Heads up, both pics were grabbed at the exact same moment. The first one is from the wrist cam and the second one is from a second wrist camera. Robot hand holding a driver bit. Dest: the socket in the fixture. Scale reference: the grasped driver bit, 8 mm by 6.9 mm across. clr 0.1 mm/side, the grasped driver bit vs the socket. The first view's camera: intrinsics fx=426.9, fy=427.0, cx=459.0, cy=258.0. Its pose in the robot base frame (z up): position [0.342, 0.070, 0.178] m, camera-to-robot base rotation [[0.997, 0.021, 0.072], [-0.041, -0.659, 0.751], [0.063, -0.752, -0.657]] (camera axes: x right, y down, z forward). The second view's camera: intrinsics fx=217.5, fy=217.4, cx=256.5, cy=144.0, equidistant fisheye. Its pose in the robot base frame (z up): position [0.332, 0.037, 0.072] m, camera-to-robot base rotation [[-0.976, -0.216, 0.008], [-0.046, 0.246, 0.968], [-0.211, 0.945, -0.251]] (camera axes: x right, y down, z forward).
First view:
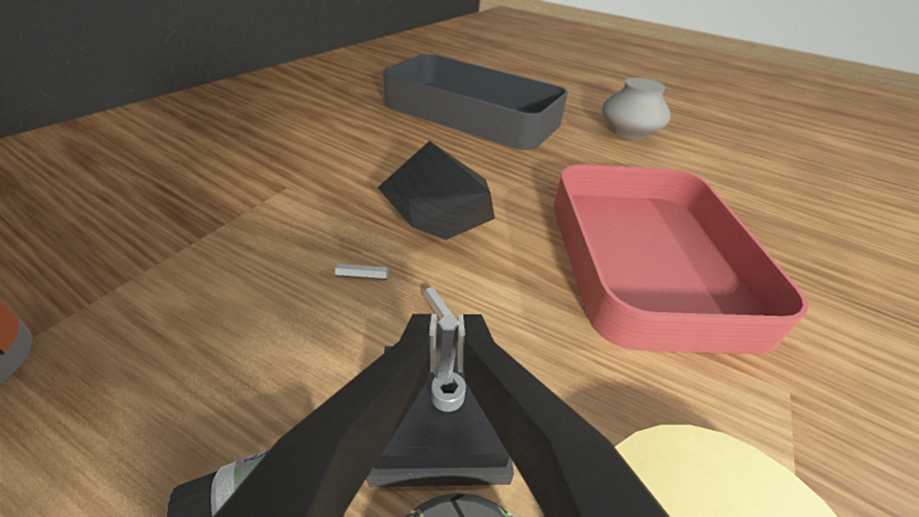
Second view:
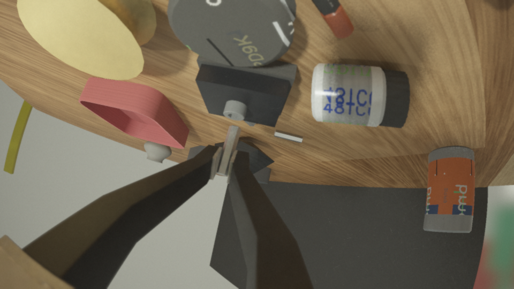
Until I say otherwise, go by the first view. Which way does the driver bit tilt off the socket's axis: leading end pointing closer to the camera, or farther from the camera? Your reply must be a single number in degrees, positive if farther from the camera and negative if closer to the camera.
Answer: 0

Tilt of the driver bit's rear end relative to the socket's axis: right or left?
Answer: Right

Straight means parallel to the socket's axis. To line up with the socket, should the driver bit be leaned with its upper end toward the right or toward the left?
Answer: Its upper end should be leaned toward the left.

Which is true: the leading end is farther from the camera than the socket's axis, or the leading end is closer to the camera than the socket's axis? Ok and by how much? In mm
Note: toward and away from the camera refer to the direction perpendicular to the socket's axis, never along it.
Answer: Farther, 2 mm

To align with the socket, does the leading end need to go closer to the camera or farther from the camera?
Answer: Closer

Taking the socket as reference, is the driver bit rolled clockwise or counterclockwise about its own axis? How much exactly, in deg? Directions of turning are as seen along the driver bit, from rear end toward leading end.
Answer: Clockwise, 2°
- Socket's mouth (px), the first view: (448, 385)
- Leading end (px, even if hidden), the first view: (442, 372)
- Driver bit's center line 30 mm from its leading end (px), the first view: (448, 324)
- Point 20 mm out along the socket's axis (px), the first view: (451, 356)
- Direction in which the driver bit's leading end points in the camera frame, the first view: [-0.10, 0.75, 0.65]
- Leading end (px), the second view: (235, 127)
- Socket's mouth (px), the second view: (233, 116)
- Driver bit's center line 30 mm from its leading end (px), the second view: (222, 172)
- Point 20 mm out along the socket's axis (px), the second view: (225, 146)
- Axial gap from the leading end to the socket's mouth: 6 mm
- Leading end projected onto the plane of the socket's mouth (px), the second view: (237, 118)
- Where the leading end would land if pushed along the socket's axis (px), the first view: (441, 381)

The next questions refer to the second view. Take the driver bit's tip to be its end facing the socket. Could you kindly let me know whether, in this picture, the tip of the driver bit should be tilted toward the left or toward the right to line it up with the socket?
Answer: The tip should be tilted toward the left.

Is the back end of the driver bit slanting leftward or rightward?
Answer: It slants leftward.
